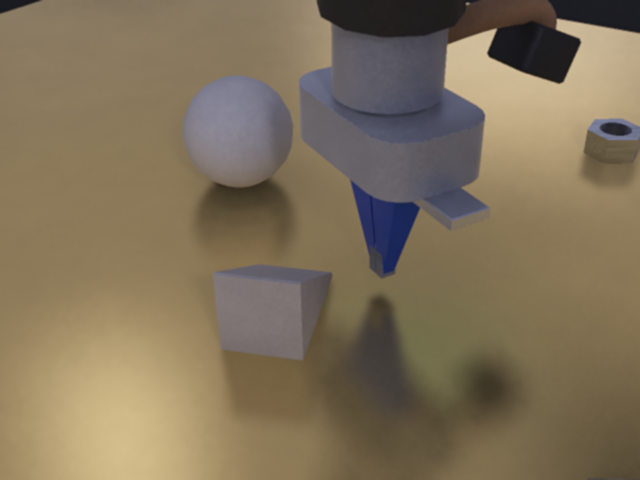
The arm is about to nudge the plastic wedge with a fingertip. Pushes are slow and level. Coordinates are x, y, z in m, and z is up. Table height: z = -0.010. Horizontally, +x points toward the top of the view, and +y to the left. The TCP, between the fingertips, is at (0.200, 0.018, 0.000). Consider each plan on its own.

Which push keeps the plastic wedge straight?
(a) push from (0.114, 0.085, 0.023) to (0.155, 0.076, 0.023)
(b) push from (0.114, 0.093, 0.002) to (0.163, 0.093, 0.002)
(a)
